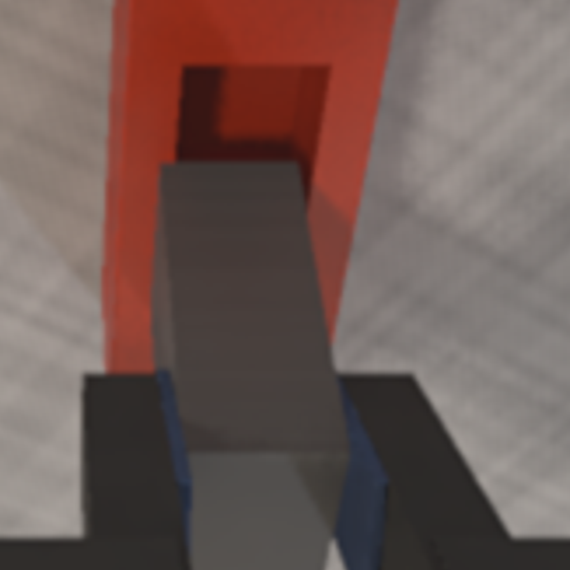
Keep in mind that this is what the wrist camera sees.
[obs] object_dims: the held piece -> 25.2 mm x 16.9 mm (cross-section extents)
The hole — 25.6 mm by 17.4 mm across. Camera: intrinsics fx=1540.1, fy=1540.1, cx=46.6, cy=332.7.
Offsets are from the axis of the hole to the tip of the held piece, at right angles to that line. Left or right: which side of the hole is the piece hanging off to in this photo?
left
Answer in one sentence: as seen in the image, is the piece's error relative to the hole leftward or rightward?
Its error is leftward.
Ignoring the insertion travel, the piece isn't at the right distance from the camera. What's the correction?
Bring it closer to the camera.
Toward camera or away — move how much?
13.5 mm toward the camera.
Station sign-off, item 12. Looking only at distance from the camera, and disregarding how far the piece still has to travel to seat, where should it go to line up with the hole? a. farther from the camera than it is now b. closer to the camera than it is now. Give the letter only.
b
